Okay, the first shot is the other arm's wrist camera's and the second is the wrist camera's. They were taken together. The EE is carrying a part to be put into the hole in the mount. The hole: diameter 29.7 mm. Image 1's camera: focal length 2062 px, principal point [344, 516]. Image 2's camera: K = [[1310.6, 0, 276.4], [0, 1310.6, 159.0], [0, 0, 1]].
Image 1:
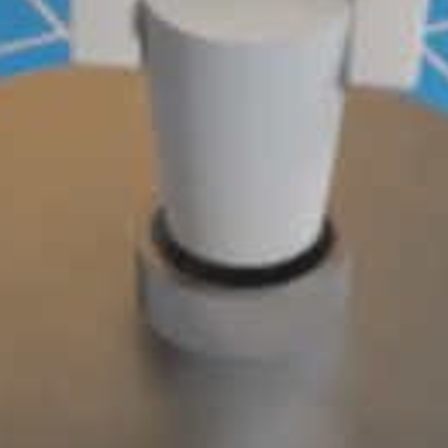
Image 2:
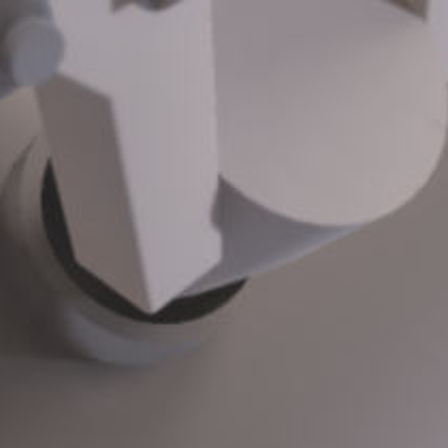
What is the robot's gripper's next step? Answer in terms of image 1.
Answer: It's lined up and straight, so push it straight in.
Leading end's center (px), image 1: [243, 217]
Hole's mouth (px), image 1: [243, 232]
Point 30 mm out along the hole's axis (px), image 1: [247, 69]
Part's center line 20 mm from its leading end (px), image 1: [245, 111]
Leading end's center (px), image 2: [162, 200]
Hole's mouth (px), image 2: [156, 208]
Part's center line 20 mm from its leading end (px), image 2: [226, 146]
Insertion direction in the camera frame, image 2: [-0.43, 0.33, 0.84]
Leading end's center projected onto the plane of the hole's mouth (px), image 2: [155, 207]
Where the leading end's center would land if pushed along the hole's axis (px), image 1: [243, 231]

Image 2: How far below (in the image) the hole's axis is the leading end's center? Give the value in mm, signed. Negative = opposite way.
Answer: -0.1
